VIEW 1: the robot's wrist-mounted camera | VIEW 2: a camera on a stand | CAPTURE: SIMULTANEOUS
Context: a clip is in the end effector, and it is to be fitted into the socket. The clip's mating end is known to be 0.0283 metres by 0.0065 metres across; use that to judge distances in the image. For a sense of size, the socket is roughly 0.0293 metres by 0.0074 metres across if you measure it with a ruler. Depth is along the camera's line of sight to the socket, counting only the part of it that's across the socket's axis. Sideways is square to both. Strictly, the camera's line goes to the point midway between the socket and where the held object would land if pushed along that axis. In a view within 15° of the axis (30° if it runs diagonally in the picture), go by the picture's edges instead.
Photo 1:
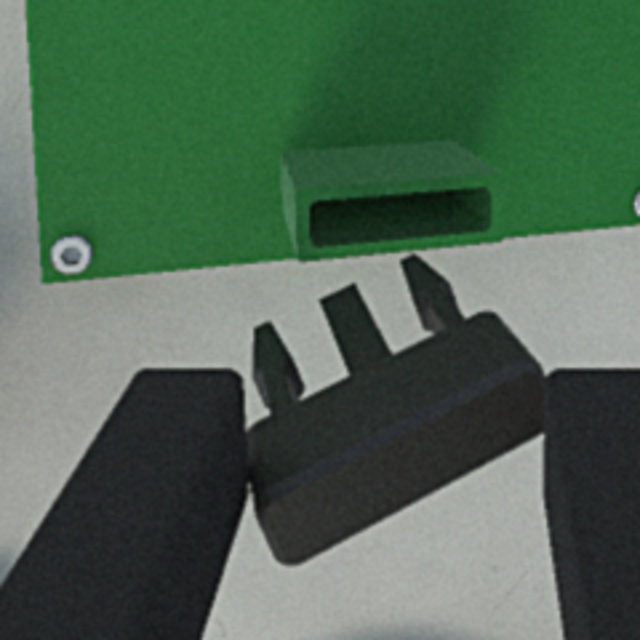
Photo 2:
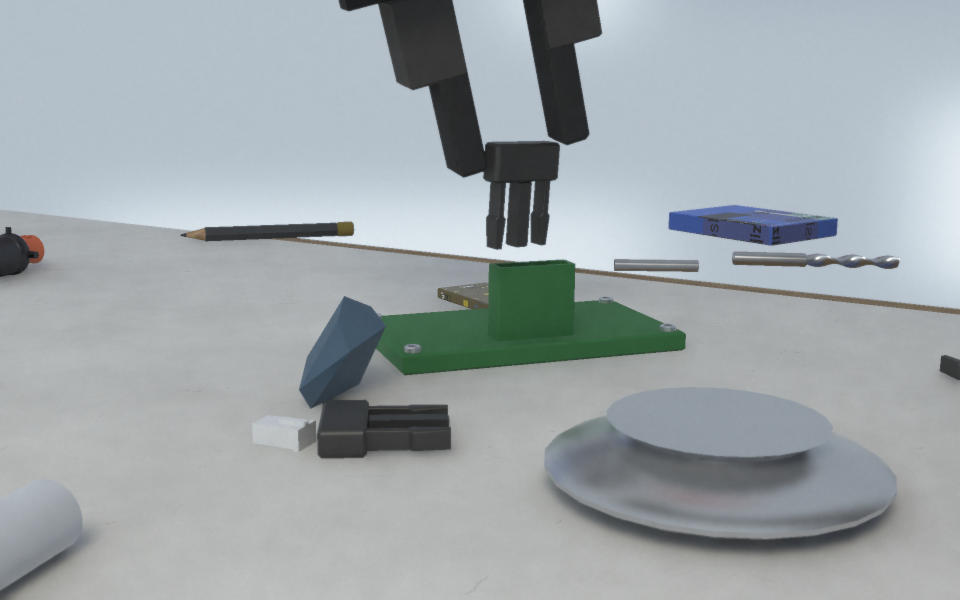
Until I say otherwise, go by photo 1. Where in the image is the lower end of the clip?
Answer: (343, 308)
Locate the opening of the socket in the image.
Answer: (403, 216)
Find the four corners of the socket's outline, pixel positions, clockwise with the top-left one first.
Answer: (308, 201), (491, 186), (491, 231), (310, 248)
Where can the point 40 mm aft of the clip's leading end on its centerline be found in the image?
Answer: (415, 464)
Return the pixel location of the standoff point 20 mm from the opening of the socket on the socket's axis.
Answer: (433, 255)
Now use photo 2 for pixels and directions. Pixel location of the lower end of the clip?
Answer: (516, 245)
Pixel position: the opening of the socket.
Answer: (532, 263)
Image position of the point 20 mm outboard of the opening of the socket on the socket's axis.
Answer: (533, 214)
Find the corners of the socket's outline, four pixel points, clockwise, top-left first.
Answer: (494, 264), (561, 260), (569, 263), (501, 267)
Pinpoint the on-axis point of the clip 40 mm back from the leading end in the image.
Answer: (523, 142)
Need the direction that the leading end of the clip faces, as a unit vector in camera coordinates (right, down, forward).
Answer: [-0.06, 0.97, 0.23]
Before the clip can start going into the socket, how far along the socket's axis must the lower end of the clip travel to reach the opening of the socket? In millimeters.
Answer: 9.4 mm
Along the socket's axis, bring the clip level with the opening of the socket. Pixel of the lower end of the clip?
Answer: (516, 269)
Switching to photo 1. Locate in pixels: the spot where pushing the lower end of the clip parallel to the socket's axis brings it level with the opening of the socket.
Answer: (335, 286)
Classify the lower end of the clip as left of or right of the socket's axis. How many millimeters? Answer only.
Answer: Left, 14.4 mm
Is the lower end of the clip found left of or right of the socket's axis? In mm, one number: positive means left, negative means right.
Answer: +14.4
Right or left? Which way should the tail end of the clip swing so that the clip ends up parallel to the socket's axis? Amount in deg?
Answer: Left, 1.0°
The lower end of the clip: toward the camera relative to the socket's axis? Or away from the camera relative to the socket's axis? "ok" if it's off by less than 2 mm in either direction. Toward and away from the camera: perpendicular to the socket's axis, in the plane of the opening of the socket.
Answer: Away
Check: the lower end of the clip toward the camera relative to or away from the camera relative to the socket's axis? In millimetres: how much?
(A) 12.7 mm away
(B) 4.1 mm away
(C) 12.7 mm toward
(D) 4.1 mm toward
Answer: B
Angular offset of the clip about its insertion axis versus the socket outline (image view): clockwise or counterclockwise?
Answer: counterclockwise
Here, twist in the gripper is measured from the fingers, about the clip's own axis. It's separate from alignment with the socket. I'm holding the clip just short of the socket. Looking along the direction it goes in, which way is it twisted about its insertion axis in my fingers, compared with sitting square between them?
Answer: Counterclockwise
